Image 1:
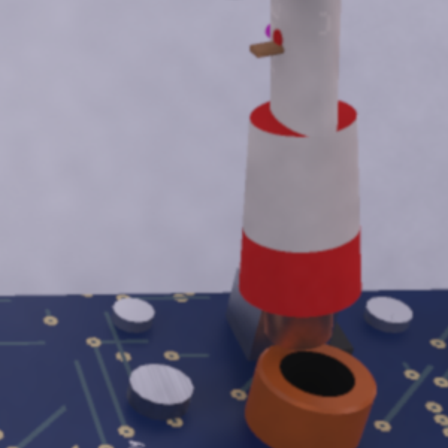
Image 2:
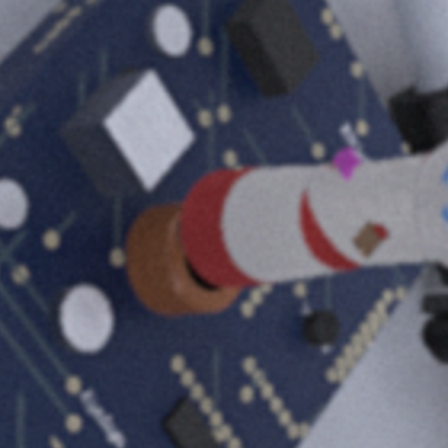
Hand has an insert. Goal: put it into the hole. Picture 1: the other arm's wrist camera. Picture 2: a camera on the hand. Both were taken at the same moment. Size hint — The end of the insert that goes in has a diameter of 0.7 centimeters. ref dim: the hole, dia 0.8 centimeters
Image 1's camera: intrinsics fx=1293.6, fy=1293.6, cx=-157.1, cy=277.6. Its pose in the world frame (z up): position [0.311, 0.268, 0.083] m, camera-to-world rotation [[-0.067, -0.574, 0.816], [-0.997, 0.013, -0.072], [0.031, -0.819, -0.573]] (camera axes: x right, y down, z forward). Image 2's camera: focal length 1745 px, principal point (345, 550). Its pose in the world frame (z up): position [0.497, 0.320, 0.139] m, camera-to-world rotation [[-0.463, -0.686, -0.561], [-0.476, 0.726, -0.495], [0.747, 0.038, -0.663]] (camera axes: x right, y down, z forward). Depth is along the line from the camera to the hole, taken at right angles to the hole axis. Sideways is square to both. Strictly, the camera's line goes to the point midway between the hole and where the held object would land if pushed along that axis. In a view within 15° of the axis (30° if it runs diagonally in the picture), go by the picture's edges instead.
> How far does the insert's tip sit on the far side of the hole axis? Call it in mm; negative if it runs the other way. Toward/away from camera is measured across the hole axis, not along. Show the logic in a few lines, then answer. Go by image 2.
Image 2: leading end at (200, 232), hole at (209, 255)
Image 1: leading end at (298, 333), hole at (317, 373)
Let g be the gap along the axis, d the offset away from image 2's camera, and s the offset downward in image 2
s ≈ -2.7 mm
In image 2 it looks -0.7 mm out along the axis: 0.7 g + 0.72 d + 0.01 s = -0.7
In image 1 it looks -3.1 mm across the axis (right is positive): 1.0 d - 0.08 s = -3.1
Solving: g = 2.4 mm, d = -3.3 mm
Answer: -3.3
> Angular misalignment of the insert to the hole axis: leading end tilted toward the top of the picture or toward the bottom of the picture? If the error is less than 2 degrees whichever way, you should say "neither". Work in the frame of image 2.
neither
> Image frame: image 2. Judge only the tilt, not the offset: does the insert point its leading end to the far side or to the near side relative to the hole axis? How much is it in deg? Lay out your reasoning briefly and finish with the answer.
If it were straight, the insert would be seen about 44° from end-on
It's seen about 32° from end-on
Its tail end leans 44 - 32 = 12° to the near side, so its leading end points to the far side
Answer: far side, 12 degrees
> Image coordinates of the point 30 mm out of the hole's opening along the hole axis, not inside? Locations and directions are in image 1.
(392, 130)
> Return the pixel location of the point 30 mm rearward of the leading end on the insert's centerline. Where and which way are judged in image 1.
(303, 79)
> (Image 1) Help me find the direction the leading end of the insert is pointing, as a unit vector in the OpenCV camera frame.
[0.15, 0.86, 0.49]
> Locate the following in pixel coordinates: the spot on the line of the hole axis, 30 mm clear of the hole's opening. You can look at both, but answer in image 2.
(415, 233)
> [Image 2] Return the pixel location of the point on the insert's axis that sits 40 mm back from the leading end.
(431, 209)
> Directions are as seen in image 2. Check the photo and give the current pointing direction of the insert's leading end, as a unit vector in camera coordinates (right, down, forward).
[-0.60, -0.09, 0.80]
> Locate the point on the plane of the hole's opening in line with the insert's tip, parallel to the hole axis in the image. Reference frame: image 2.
(185, 234)
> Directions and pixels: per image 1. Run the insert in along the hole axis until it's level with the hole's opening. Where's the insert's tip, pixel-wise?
(293, 350)
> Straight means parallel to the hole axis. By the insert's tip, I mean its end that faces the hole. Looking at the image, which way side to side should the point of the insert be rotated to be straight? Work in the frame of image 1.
Left
